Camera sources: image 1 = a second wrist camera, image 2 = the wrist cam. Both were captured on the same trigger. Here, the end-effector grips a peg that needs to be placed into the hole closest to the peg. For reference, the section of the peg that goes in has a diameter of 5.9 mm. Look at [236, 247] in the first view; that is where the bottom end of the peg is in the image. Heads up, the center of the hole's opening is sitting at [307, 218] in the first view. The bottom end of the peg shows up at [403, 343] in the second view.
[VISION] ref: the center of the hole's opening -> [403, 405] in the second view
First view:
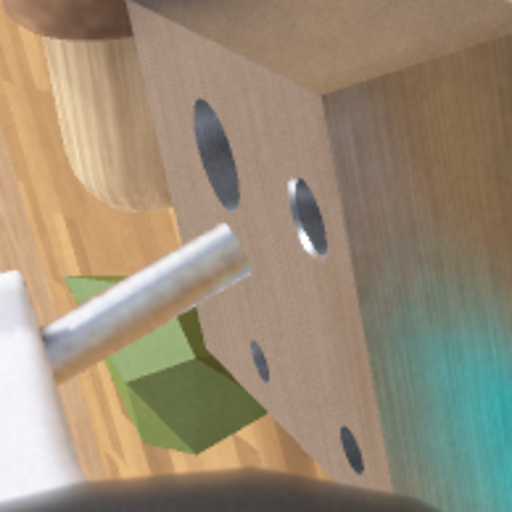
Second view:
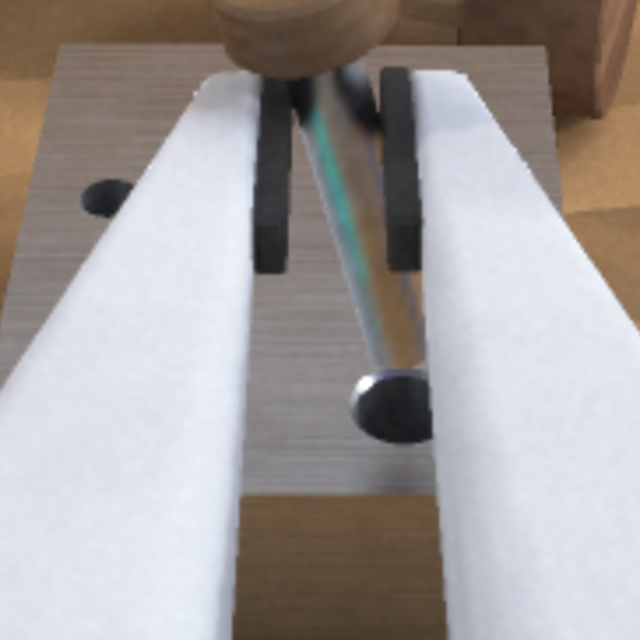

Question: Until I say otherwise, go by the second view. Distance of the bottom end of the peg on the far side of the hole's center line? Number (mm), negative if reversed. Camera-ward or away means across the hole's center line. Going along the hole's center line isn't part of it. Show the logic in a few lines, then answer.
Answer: The second view: tip at [403, 343], hole at [403, 405]
The first view: tip at [236, 247], hole at [307, 218]
Let g be the gap along the axis, d the offset away from the second view's camera, and s the offset to the right in the second view
s ≈ -0.1 mm
In the second view it looks 5.0 mm out along the axis: 0.71 g + 0.7 d = 5.0
In the first view it looks 7.5 mm out along the axis: 0.95 g + 0.28 d - 0.12 s = 7.5
Solving: g = 8.2 mm, d = -1.2 mm
=> -1.2
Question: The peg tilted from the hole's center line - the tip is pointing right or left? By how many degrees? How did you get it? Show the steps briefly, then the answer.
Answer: Tip at [403, 343]
30 mm back along its center line: [318, 47]
If it were straight, that would be at [408, 37]
The difference has a component of 90.1 px left
At about 13.85 px/mm, that's 90.1 / 13.85 = 6.5 mm
Its tail end leans asin(6.5 / 30) = 13° that way, so its tip points right
=> 13° right
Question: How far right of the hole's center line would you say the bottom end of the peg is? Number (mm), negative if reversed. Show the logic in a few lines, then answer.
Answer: Tip at [403, 343], hole at [403, 405]
Gap along the axis ≈ 8.2 mm
Pushed straight in, it lands at [402, 415]
Its miss has a component of 0.7 px left
Scale that way ≈ 11.98 px/mm
Offset = 0.7 / 11.98 = 0.1 mm
=> -0.1
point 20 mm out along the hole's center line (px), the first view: [121, 280]
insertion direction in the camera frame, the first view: [0.94, -0.32, 0.13]
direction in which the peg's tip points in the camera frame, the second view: [0.21, 0.77, 0.60]
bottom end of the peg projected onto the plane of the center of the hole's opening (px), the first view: [312, 222]
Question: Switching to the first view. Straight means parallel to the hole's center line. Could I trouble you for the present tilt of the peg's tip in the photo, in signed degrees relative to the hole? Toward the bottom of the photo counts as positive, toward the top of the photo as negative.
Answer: -12°
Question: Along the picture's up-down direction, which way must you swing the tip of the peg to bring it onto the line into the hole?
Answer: Downward
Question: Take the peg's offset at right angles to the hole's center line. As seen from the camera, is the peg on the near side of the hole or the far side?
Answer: near
